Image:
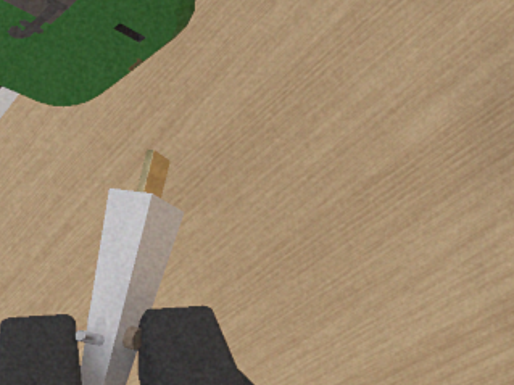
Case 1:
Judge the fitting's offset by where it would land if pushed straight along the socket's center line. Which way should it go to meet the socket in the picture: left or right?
Left
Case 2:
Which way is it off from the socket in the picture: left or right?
Right
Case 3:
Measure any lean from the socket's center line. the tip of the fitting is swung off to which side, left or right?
right
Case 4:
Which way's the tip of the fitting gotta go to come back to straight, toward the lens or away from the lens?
Away
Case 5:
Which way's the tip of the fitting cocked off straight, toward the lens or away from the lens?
Toward
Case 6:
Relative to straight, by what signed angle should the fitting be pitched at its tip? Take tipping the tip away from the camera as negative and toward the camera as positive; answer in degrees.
-18°
